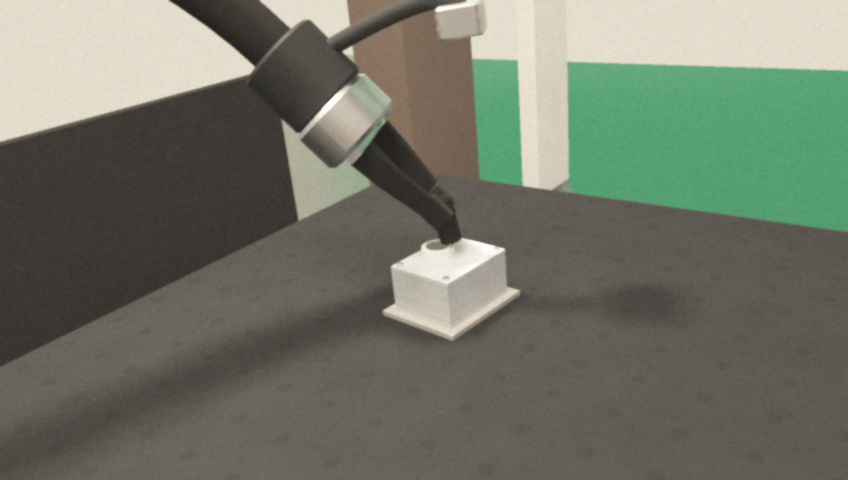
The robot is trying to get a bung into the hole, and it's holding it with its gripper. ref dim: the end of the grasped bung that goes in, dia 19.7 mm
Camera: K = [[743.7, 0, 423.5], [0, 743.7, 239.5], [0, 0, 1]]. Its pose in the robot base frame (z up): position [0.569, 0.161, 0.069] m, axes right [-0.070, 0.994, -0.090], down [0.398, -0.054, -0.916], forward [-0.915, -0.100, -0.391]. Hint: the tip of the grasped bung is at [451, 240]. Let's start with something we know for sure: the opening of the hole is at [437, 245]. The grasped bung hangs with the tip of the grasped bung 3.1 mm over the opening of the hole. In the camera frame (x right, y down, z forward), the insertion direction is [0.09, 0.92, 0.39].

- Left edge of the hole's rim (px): [425, 246]
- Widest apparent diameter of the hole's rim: 23 px
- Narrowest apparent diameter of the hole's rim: 9 px
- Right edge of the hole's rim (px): [449, 244]
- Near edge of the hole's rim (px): [437, 250]
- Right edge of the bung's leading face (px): [461, 237]
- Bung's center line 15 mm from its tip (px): [446, 224]
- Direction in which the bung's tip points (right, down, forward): [0.28, 0.89, 0.36]
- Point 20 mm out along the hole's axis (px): [435, 223]
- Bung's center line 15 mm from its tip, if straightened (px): [450, 223]
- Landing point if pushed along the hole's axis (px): [451, 243]
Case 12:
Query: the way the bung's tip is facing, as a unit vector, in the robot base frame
[0.00, 0.19, -0.98]
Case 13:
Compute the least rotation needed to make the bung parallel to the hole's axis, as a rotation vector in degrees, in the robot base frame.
[-11, 0, 0]
